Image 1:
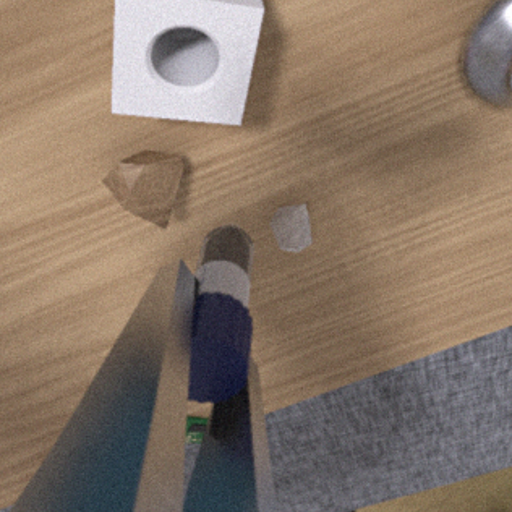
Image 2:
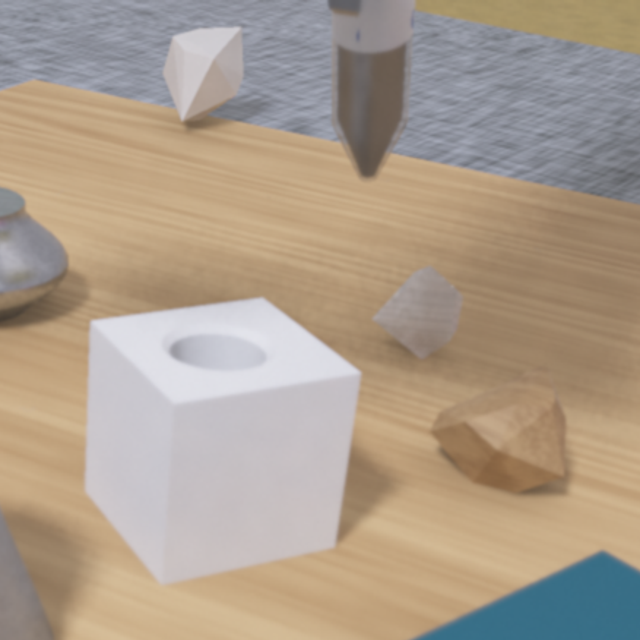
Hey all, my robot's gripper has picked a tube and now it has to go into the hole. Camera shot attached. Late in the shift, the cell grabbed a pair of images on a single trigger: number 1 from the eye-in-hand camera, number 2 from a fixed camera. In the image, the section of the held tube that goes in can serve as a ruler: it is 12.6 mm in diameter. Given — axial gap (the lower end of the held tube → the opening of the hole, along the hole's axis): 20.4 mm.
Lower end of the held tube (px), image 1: (232, 227)
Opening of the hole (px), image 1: (185, 61)
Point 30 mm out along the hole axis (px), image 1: (192, 138)
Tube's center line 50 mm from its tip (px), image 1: (208, 351)
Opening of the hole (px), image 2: (218, 346)
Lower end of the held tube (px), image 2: (367, 176)
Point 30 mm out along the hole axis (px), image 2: (234, 162)
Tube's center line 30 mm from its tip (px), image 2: (372, 14)
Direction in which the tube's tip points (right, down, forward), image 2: [0.11, 0.62, 0.78]
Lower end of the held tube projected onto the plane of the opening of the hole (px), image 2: (352, 289)
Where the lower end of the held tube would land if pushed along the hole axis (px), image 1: (225, 175)

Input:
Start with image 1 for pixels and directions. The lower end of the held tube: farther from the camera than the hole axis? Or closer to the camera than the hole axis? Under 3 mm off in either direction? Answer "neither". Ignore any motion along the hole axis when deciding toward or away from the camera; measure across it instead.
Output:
Farther

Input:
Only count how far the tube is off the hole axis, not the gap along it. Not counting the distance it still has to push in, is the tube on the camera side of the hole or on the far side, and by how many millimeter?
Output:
On the far side, 37.1 mm.

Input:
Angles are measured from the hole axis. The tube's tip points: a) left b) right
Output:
b

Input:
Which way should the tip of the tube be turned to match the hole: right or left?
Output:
Left

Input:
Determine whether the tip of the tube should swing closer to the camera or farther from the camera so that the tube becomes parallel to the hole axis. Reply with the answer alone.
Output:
Closer

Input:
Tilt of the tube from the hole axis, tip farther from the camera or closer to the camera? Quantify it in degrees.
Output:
Farther, 18 deg

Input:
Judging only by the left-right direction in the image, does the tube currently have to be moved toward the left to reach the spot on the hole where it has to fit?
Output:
Yes

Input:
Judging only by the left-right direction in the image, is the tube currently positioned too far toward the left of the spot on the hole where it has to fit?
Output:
No
